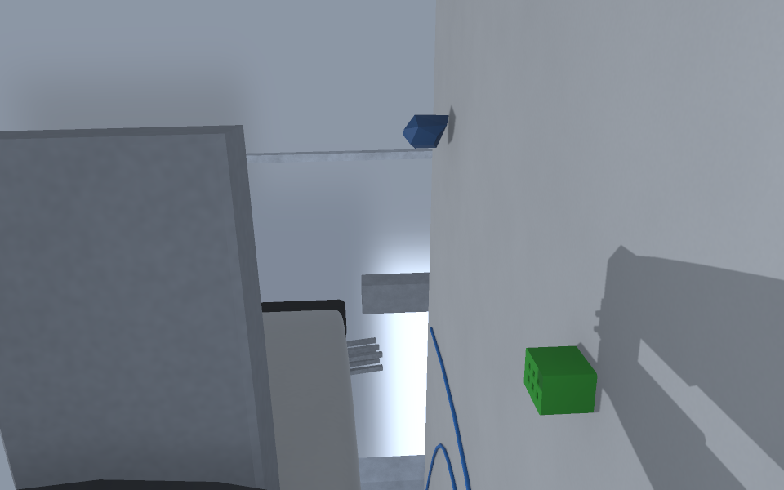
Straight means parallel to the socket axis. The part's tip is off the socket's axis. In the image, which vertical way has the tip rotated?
Up
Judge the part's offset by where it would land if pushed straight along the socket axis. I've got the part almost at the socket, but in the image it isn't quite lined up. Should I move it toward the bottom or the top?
bottom
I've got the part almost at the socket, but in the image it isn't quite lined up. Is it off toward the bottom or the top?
top
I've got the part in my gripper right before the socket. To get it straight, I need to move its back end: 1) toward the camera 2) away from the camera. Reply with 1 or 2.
2
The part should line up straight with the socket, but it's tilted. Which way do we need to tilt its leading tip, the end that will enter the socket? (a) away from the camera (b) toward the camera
b
